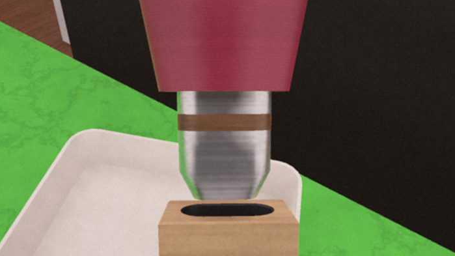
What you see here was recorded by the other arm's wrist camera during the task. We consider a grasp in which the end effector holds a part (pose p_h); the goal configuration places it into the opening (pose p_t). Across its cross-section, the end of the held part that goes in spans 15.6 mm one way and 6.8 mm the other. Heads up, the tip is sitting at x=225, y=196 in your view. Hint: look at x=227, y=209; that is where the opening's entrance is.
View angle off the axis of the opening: 74.3 degrees
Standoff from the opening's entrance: 4.4 mm
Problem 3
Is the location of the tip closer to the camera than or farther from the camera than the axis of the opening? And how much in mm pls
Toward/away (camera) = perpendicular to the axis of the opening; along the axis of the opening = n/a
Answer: Closer, 7.5 mm
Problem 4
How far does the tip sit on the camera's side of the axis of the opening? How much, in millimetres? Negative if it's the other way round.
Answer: +7.5
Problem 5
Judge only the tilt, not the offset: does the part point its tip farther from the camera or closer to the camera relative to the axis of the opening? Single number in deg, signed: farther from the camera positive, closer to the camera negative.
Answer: 0.0
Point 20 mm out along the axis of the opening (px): x=227, y=104
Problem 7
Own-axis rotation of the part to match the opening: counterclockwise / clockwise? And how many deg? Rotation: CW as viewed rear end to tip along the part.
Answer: Clockwise, 1.9 degrees
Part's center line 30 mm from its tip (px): x=224, y=13
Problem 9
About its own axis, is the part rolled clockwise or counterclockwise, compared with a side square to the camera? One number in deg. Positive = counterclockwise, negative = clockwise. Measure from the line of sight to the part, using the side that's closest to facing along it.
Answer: +3.2
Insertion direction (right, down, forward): [0.00, 0.98, 0.18]
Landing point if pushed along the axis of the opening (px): x=225, y=221
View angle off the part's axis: 76.1 degrees
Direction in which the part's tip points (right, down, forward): [0.00, 0.98, 0.18]
